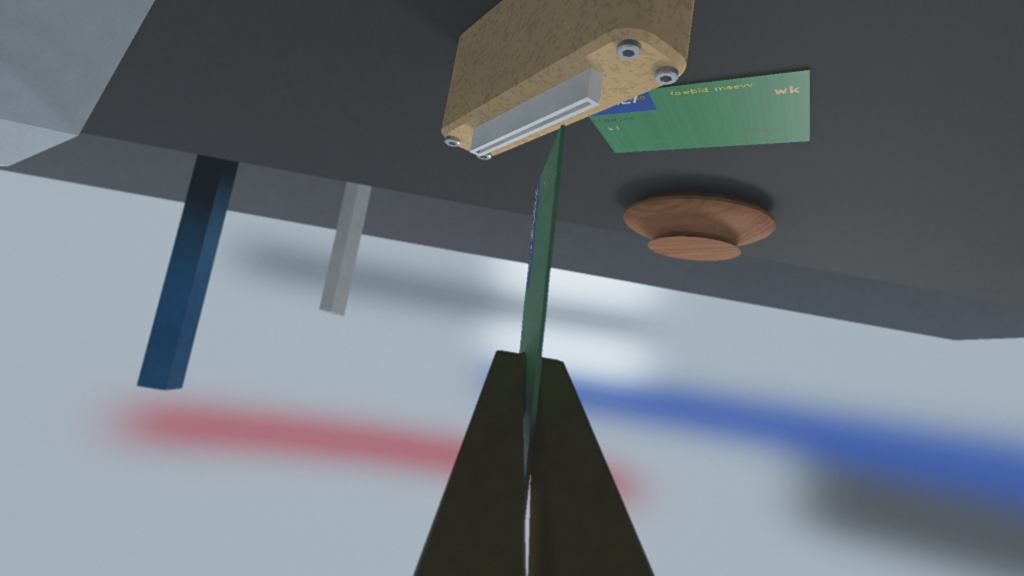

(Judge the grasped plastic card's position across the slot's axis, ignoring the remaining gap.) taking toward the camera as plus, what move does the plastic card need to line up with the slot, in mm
-24.3 mm
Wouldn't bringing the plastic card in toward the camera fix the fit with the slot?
No
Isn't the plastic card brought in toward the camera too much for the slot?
Yes
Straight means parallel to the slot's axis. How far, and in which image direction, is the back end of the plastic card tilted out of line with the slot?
3° to the right
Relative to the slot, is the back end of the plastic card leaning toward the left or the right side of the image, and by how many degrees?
Toward the right side, 3 degrees
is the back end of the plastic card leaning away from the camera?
yes
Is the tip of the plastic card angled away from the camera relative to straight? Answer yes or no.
no
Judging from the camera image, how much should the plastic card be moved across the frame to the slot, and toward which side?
7.3 mm toward the left
